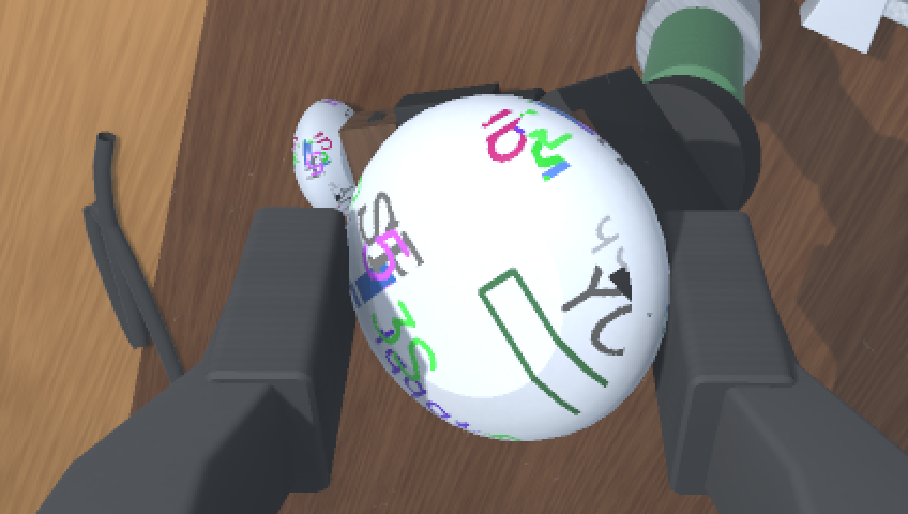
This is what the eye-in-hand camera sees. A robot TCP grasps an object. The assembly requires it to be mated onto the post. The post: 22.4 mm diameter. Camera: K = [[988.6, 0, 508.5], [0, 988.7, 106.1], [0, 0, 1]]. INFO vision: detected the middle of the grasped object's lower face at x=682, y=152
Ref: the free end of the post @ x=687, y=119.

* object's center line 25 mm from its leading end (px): x=638, y=180
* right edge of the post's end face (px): x=733, y=125
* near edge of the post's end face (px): x=693, y=78
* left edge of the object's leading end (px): x=608, y=138
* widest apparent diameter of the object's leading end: 159 px
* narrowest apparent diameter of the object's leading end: 149 px
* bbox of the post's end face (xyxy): [643, 77, 733, 159]
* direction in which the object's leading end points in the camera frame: [0.44, -0.14, 0.89]
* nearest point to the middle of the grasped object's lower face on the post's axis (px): x=680, y=174
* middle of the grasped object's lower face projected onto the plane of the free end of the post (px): x=689, y=99
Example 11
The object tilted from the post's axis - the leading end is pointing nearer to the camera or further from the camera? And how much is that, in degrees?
14° further
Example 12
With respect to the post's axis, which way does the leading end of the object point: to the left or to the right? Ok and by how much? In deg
14° right
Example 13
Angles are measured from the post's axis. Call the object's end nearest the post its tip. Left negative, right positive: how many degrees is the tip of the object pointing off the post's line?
14°
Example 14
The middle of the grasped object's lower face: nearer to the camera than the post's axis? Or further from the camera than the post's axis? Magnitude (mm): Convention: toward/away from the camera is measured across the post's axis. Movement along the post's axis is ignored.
4.5 mm nearer
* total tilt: 20°
